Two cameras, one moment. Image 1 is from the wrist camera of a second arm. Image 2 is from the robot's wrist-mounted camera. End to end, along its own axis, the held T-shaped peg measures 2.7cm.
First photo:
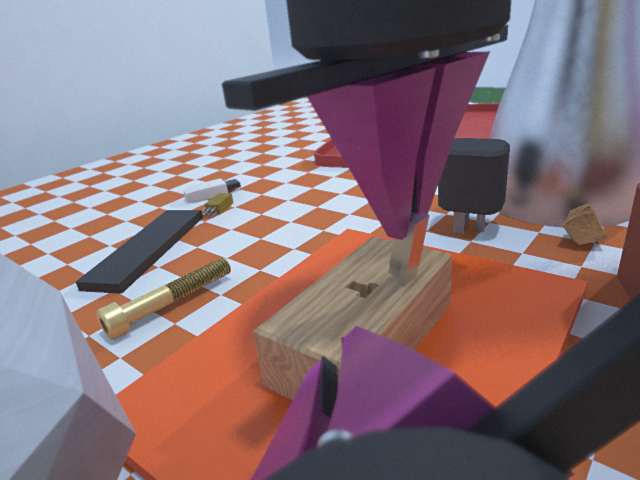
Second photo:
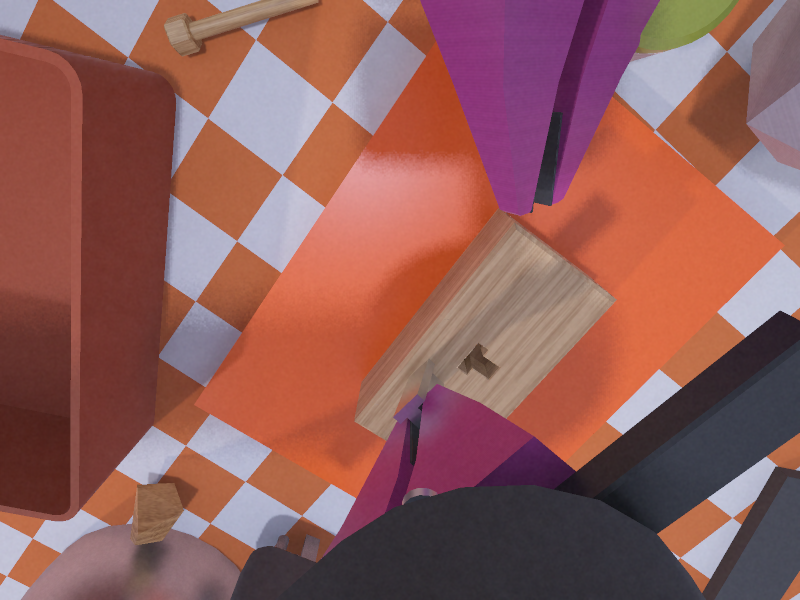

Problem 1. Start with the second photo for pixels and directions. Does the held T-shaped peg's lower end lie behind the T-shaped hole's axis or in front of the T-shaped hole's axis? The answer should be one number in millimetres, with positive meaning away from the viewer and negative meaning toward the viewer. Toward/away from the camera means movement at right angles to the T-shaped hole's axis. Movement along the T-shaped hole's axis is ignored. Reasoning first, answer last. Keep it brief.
The second photo: tip at (429, 378), T-shaped hole at (481, 364)
The first photo: tip at (400, 276), T-shaped hole at (360, 287)
Let g be the gap along the axis, d the offset away from the second photo's camera, and s the offset to the right in the second photo
s ≈ -15.9 mm
In the second photo it looks -0.2 mm out along the axis: 0.48 g + 0.87 d + 0.1 s = -0.2
In the first photo it looks 3.3 mm out along the axis: 0.84 g + 0.53 d - 0.12 s = 3.3
Solving: g = 1.0 mm, d = 1.0 mm
Answer: 1.0
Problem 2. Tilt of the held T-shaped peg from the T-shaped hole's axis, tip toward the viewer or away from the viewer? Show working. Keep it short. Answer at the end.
Tip at (429, 378)
20 mm back along its center line: (421, 405)
If it were straight, that would be at (432, 416)
The difference has a component of 11.5 px toward the viewer
At about 3.35 px/mm, that's 11.5 / 3.35 = 3.4 mm
Its tail end leans asin(3.4 / 20) = 10° that way, so its tip points away from the viewer
Answer: Away
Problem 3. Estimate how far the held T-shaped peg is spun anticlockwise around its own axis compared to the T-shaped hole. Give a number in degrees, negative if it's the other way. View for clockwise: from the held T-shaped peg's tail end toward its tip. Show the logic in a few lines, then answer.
Across its tip, its midline runs from (418, 368) to (439, 388)
Matched to the T-shaped hole, that would run from (417, 369) to (441, 387)
So it's rolled about 6° clockwise
Answer: -6
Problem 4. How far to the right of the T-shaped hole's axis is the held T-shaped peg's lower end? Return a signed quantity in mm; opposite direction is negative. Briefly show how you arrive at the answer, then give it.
Tip at (429, 378), T-shaped hole at (481, 364)
Gap along the axis ≈ 1.1 mm
Pushed straight in, it lands at (429, 376)
Its miss has a component of 53.1 px to the left
Scale that way ≈ 3.35 px/mm
Offset = 53.1 / 3.35 = 15.9 mm
Answer: -15.9
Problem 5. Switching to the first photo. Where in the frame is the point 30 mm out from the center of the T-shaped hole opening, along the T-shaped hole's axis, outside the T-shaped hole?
(355, 213)
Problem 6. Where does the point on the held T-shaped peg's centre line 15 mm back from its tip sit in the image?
(406, 243)
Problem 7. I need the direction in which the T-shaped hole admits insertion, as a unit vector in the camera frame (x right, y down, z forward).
[0.10, 0.89, 0.45]
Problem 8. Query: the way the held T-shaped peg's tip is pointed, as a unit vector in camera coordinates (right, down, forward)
[-0.04, 0.82, 0.58]
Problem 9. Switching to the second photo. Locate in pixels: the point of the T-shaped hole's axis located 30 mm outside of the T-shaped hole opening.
(498, 424)
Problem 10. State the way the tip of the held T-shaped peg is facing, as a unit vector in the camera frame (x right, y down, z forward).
[0.15, -0.18, 0.97]
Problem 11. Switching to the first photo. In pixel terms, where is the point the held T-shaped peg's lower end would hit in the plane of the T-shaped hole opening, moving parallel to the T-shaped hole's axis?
(400, 278)
